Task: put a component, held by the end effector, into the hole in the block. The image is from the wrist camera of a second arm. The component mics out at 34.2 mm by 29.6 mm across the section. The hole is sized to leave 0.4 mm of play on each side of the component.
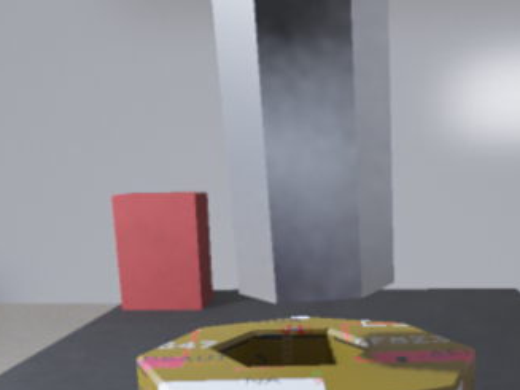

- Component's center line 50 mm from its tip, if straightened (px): x=314, y=35
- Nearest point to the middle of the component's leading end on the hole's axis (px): x=291, y=290
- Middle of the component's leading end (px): x=316, y=288

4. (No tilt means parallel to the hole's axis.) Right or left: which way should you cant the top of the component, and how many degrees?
Right, 2.8 degrees

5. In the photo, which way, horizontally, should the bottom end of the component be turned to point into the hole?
Left

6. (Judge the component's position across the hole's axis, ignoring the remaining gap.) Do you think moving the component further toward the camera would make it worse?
No

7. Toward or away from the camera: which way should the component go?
Toward the camera

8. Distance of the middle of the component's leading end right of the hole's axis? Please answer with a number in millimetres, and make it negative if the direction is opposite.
+6
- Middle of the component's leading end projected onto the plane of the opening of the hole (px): x=317, y=342
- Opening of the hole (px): x=292, y=345

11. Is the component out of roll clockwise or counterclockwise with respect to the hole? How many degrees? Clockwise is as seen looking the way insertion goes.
Clockwise, 1.3°

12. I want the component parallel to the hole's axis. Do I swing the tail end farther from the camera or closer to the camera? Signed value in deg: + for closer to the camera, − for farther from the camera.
-0.2

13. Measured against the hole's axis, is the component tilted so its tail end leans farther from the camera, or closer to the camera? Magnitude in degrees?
Closer, 0.2°
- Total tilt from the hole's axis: 2.8°
